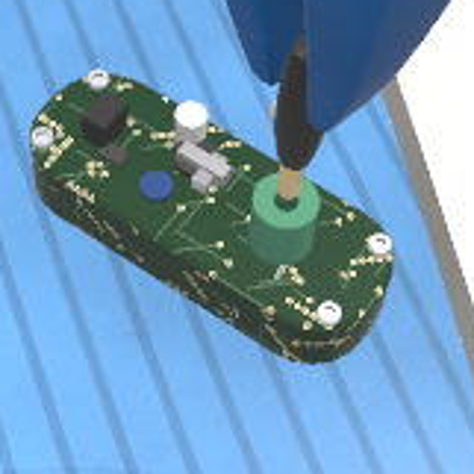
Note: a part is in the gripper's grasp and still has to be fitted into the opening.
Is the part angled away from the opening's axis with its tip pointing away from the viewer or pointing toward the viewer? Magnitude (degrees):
away, 4.1°
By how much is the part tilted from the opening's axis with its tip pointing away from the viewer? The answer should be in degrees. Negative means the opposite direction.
+4.1
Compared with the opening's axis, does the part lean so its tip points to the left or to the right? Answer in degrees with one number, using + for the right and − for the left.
-0.7
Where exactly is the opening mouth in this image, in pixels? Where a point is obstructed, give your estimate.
(286, 200)
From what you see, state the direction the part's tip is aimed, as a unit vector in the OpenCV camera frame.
[0.01, 0.45, 0.89]
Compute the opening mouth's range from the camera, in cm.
23.4 cm
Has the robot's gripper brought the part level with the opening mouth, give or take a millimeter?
no
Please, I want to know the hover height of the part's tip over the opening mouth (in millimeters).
3 mm
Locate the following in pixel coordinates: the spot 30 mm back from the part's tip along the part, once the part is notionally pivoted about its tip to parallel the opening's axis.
(304, 84)
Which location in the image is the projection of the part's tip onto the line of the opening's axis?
(287, 190)
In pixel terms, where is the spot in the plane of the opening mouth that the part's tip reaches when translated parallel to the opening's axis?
(286, 200)
